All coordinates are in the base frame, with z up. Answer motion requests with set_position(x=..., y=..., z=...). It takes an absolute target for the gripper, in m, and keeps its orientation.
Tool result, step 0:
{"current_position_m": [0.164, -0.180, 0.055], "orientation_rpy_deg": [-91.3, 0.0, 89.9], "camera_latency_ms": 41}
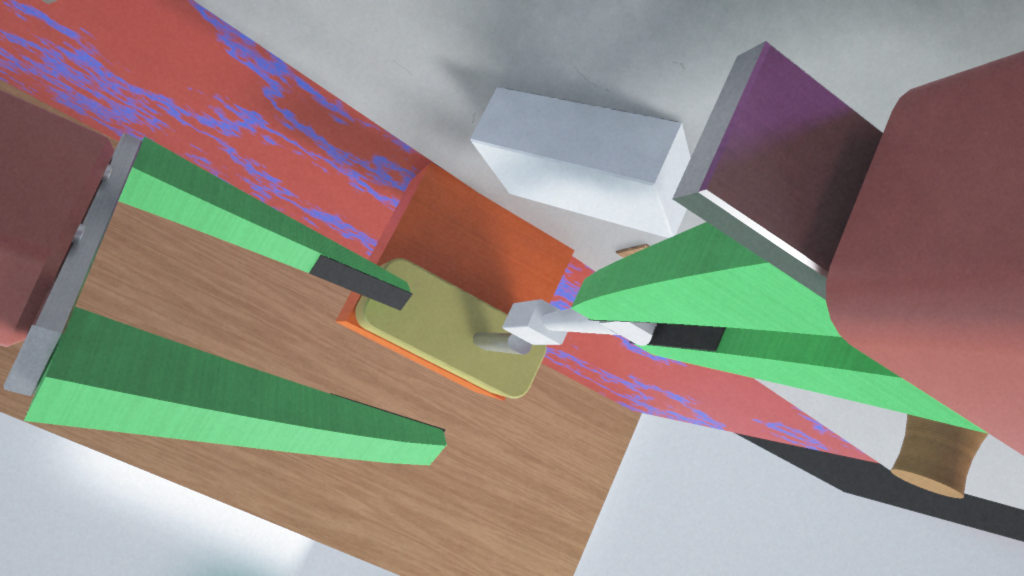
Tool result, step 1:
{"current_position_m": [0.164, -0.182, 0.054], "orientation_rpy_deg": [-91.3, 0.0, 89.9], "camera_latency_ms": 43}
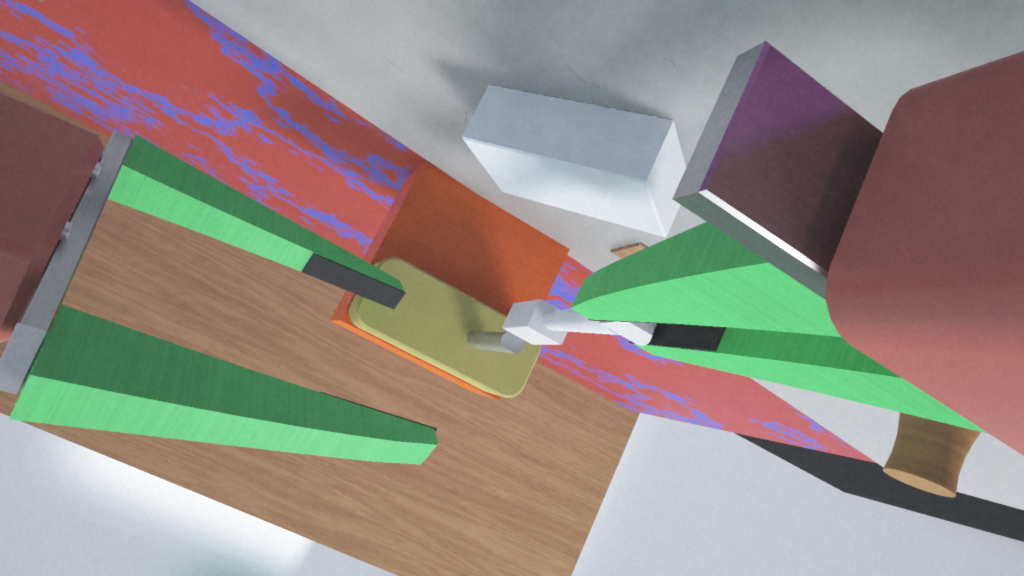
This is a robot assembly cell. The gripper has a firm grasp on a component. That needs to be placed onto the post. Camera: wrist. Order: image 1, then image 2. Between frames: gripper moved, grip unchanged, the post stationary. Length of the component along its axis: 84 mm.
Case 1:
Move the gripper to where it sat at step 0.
set_position(x=0.164, y=-0.180, z=0.055)
